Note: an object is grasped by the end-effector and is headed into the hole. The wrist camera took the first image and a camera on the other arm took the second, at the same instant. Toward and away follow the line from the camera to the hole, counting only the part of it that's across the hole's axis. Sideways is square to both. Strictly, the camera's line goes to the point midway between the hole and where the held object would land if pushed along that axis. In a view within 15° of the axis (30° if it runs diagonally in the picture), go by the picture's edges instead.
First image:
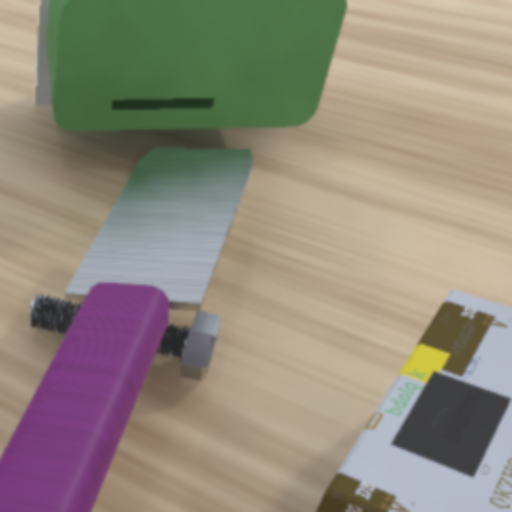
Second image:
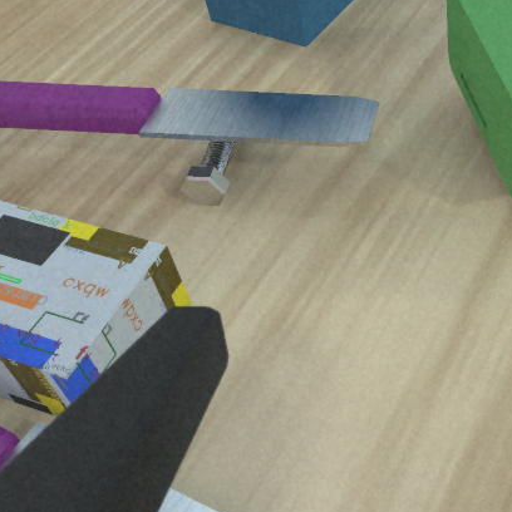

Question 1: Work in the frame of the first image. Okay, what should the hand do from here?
Swing the object's rear end 18° right and 10° farther from the camera, pivoting on its tip. Turn it 8° clockwise, as seen from its rear end. Move the object 5.2 mm left and 0.7 mm farther from the camera. Then slide it straight in.
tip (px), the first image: (201, 150)
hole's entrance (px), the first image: (162, 104)
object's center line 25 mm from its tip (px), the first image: (178, 198)
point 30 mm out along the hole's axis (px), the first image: (179, 156)
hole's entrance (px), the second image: (473, 100)
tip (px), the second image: (373, 122)
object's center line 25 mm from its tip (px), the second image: (292, 118)
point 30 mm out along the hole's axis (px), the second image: (380, 118)
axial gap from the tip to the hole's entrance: 32.7 mm
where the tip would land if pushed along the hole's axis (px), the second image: (477, 101)
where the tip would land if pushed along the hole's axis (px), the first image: (181, 93)
